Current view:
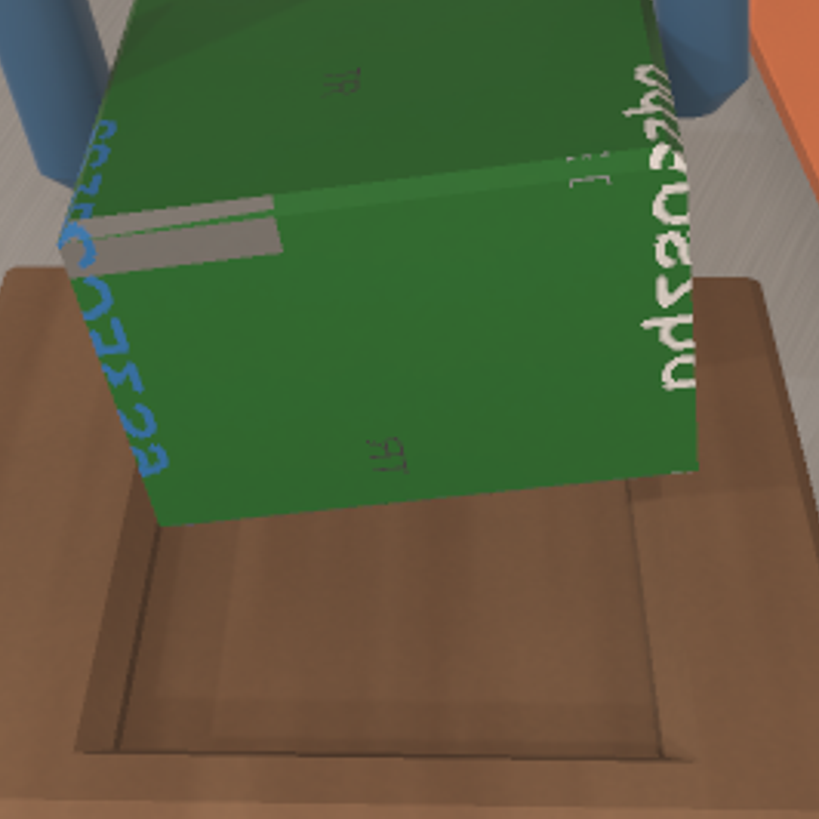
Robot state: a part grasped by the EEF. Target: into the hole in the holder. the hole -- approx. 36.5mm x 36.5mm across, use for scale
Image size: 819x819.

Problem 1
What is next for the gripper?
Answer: Tilt the part's rear end 9° right, pivoting on its leading end. Shift the part 2.3 mm left and 4.6 mm towards the camera. Then guide it straight in.
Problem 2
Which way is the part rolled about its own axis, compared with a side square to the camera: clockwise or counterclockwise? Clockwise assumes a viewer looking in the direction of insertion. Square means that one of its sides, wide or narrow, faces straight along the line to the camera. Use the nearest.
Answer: clockwise
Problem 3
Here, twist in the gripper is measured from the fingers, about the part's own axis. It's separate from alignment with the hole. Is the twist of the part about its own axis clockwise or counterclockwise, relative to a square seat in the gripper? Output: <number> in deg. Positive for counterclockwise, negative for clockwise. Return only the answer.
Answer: 0
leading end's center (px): [428, 345]
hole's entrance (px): [394, 541]
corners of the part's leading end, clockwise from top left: [226, 245], [638, 194], [683, 473], [177, 526]
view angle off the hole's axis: 47°
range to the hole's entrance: 11.7 cm
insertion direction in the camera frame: [-0.01, 0.72, 0.69]
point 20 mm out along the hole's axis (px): [394, 317]
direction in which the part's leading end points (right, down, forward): [0.15, 0.71, 0.69]
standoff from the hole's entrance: 14.4 mm
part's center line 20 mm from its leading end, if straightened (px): [432, 77]
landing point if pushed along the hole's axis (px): [425, 500]
